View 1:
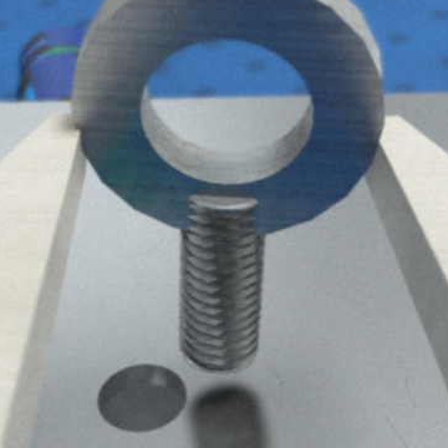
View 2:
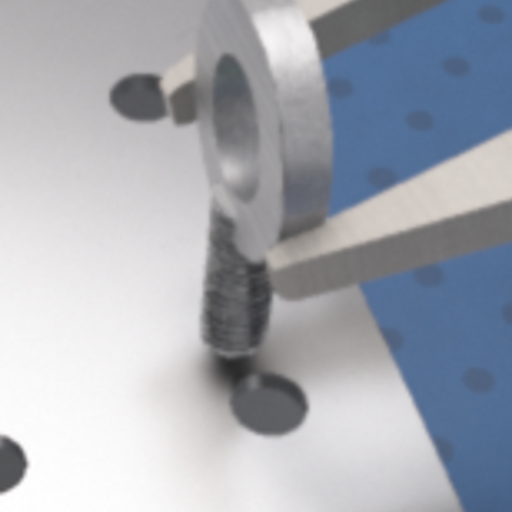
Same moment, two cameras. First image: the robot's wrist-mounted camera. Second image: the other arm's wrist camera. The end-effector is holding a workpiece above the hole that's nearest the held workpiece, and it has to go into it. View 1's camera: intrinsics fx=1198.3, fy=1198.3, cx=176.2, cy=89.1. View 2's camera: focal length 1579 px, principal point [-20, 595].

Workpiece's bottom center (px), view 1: [218, 348]
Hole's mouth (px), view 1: [142, 397]
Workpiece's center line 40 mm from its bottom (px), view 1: [228, 71]
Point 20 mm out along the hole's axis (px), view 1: [125, 274]
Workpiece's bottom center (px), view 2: [232, 332]
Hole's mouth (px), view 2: [269, 404]
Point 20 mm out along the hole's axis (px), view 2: [290, 313]
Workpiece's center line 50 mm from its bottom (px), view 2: [270, 30]
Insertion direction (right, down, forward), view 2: [0.02, 0.49, 0.87]
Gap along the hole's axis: 5 mm
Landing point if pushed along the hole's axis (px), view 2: [228, 355]
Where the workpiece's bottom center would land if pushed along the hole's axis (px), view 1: [221, 379]
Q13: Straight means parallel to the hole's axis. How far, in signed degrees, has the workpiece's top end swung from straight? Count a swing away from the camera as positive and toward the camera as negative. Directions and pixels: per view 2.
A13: +4°
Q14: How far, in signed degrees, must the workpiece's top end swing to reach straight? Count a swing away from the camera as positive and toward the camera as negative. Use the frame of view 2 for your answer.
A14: -4°
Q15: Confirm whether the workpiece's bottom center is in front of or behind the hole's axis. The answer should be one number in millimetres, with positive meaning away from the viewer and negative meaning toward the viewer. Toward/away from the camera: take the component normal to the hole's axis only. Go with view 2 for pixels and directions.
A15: 7
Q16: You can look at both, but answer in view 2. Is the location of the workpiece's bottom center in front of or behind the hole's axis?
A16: Behind
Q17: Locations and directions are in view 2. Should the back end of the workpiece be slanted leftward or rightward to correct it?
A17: It should be slanted rightward.
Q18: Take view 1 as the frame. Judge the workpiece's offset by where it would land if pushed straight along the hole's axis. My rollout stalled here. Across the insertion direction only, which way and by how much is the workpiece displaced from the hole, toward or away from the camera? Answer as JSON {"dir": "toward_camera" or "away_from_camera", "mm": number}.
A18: {"dir": "away_from_camera", "mm": 1}
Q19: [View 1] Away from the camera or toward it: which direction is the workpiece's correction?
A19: Toward the camera.
